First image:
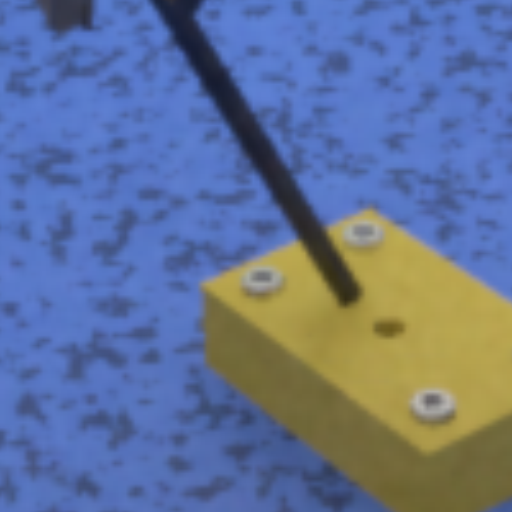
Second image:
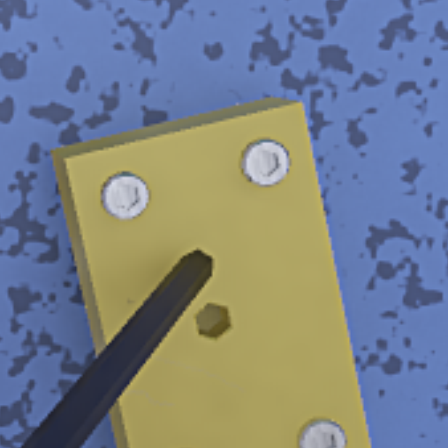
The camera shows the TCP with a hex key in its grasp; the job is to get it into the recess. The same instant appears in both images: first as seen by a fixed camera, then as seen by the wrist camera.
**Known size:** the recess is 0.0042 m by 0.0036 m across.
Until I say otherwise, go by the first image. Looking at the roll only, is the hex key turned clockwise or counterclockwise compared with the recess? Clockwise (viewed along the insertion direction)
Clockwise
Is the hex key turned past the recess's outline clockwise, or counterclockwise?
clockwise
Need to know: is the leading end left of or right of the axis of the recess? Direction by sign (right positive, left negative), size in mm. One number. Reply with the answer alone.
-4.6
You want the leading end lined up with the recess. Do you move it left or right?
Right
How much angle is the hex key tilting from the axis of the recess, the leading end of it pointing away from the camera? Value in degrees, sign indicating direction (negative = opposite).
18.0
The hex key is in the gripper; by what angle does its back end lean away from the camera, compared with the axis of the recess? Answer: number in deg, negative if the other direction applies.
-18.0
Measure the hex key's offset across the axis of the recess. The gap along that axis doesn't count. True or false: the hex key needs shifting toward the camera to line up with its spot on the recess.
True
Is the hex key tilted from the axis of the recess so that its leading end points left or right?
Right
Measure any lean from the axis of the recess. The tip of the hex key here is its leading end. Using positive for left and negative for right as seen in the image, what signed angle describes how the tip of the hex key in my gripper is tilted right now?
-19.0°
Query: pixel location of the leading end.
(349, 295)
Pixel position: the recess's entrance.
(389, 326)
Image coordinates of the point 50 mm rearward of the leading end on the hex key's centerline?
(191, 39)
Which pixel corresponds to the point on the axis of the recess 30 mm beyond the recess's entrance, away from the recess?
(383, 113)
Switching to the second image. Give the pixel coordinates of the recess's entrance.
(213, 321)
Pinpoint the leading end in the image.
(198, 264)
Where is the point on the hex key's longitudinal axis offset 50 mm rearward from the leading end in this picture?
(66, 428)
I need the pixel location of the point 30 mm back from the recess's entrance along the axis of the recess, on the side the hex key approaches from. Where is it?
(288, 382)
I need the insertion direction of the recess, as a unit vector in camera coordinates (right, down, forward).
[-0.02, -0.15, 0.99]
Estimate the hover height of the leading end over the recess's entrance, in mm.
1.0 mm
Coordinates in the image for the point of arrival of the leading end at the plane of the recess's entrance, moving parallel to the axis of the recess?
(196, 263)
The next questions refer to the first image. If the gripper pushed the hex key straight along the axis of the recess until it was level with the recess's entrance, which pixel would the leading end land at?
(349, 302)
